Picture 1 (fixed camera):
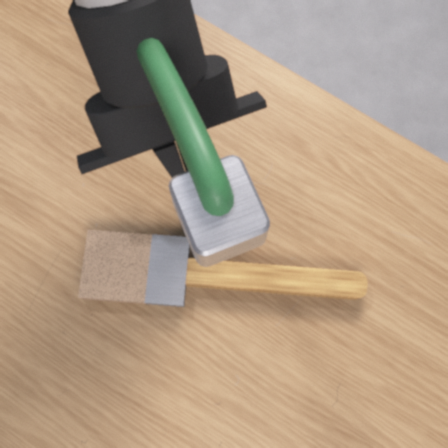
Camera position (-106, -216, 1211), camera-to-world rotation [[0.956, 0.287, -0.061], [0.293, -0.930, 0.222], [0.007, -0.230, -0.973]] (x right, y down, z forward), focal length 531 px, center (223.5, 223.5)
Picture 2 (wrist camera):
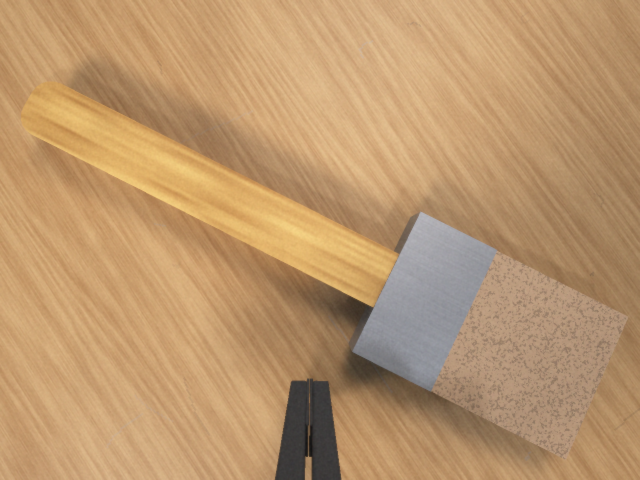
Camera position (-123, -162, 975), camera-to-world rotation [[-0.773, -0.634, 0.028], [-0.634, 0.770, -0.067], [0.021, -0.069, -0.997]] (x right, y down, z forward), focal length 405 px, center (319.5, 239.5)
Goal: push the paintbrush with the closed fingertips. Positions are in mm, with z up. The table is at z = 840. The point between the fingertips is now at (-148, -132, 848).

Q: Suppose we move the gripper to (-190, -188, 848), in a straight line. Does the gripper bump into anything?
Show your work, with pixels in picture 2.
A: Path of the gripper's tip: (309, 395) to (528, 339)
Height above the table: 8 mm to 8 mm
After 18 mm, a finger hits the paintbrush at (384, 367).
Answer: Yes.
